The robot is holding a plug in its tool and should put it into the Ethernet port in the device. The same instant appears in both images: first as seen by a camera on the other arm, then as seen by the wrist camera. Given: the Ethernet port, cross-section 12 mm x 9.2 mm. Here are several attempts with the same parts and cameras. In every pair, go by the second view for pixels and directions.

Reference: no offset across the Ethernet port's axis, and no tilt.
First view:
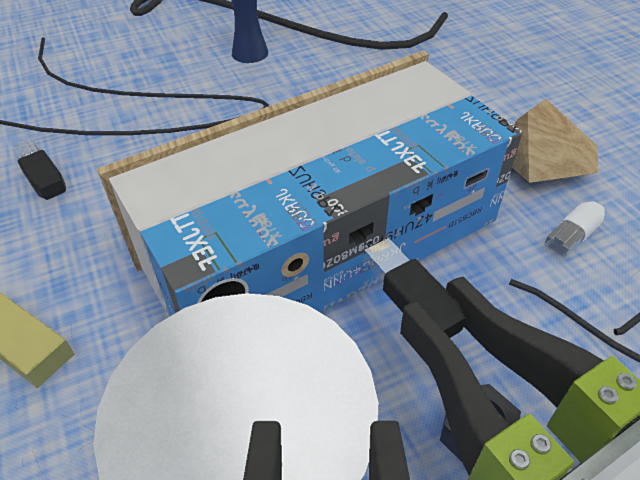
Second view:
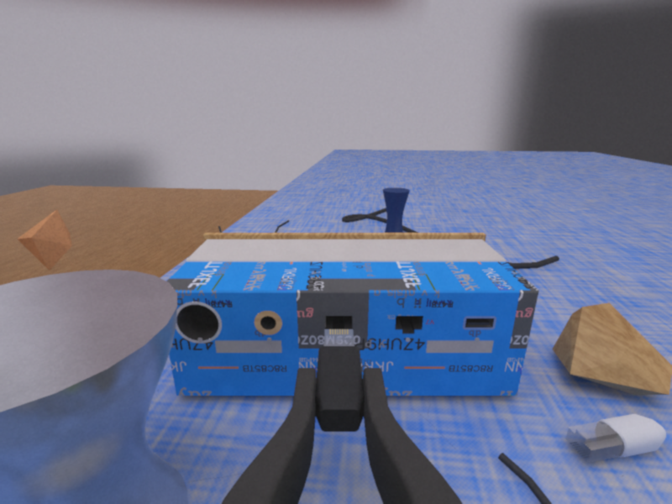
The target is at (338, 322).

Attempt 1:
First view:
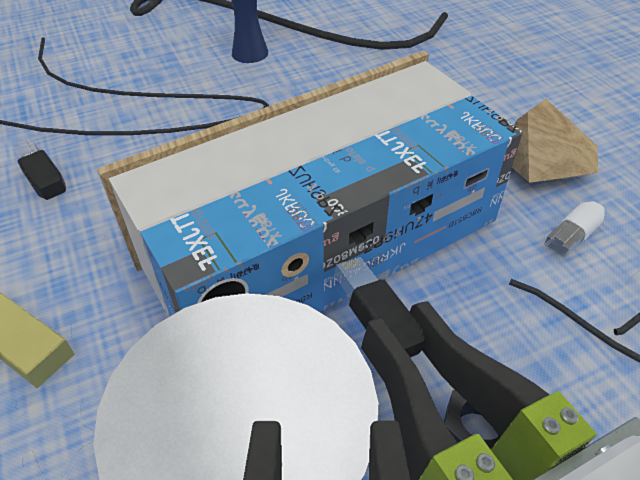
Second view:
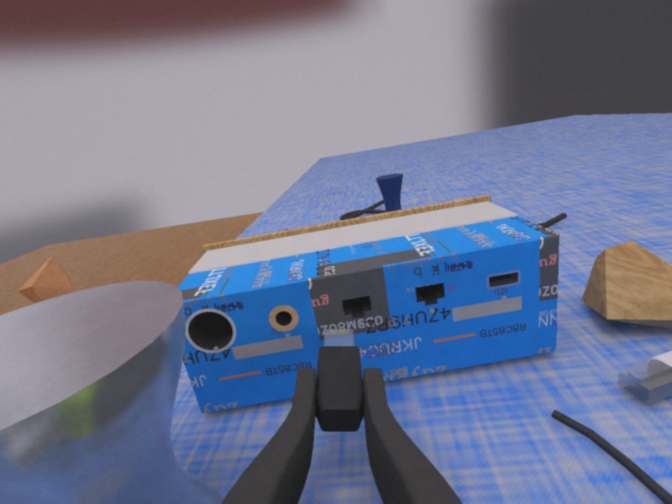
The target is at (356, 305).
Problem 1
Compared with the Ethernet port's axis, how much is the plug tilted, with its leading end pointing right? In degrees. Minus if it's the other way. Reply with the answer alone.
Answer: 3
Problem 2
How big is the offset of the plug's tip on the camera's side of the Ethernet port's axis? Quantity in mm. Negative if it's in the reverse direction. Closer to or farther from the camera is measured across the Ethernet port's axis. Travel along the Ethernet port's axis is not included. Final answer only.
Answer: -10.1
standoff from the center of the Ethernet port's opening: 4.3 mm

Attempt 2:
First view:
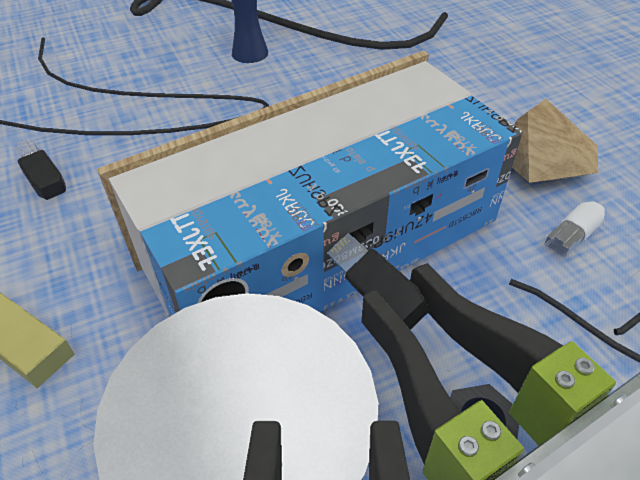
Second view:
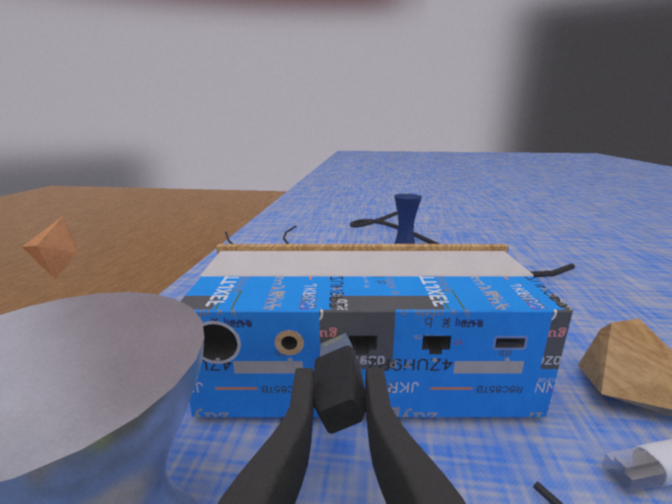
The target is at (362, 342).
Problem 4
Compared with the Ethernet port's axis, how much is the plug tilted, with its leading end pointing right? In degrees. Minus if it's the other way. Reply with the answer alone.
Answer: -2
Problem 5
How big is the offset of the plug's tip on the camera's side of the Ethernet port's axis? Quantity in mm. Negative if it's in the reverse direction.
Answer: 0.9
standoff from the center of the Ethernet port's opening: 1.5 mm

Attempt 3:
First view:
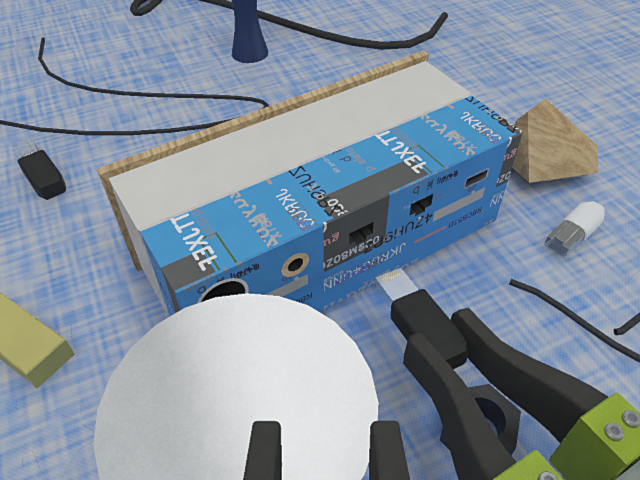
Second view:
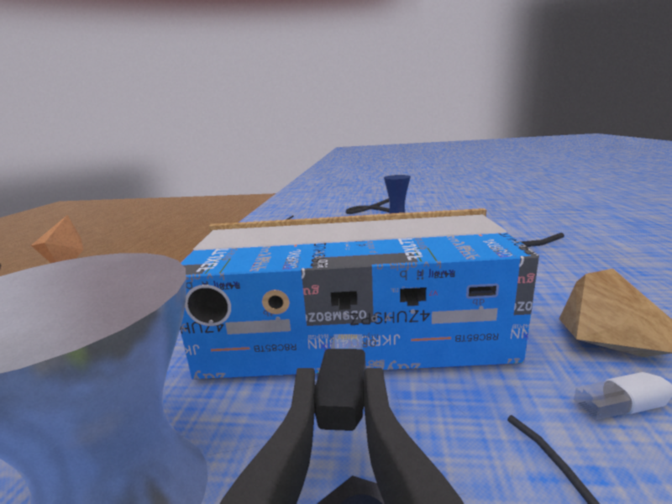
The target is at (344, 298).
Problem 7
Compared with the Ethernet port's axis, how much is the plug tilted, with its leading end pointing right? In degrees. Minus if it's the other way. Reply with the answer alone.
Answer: 6
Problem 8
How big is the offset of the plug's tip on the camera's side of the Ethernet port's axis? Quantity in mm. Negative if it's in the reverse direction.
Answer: -10.6
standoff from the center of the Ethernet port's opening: 18.0 mm
